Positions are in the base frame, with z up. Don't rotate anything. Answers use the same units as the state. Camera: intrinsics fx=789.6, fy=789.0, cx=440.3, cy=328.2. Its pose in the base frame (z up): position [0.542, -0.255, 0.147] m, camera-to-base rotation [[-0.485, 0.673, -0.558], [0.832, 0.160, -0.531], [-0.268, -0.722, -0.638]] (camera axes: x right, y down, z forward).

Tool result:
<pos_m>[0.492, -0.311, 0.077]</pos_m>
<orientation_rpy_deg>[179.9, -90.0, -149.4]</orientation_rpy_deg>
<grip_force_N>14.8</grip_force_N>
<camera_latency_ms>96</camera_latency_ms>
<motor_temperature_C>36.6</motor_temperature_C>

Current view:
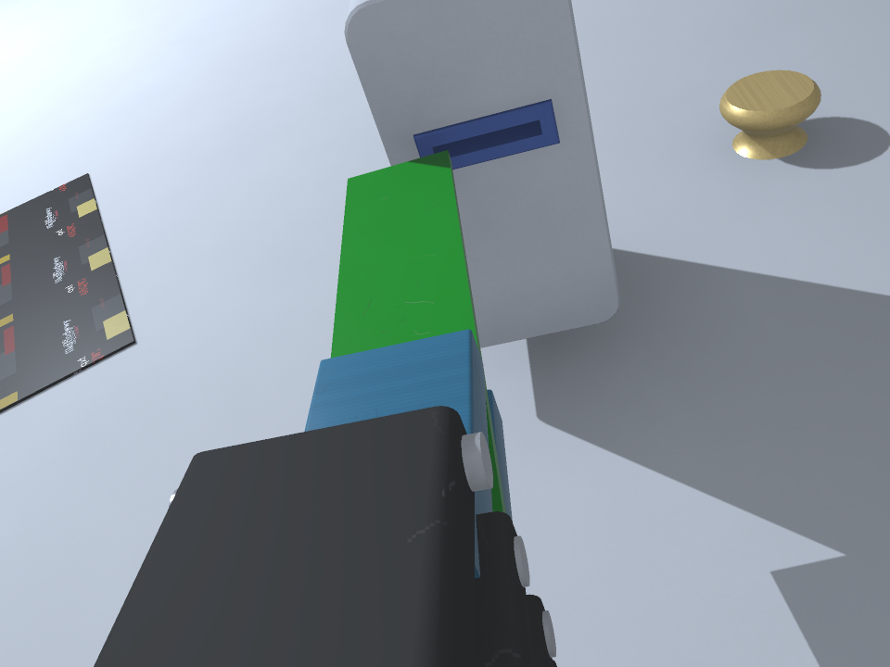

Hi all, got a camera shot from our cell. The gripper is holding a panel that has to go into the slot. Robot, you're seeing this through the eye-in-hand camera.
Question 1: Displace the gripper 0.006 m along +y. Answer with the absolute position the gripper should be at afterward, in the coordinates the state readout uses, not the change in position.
[0.492, -0.305, 0.077]

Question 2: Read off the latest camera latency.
96 ms

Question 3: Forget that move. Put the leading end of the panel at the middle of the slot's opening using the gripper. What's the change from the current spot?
[-0.011, 0.015, 0.000]
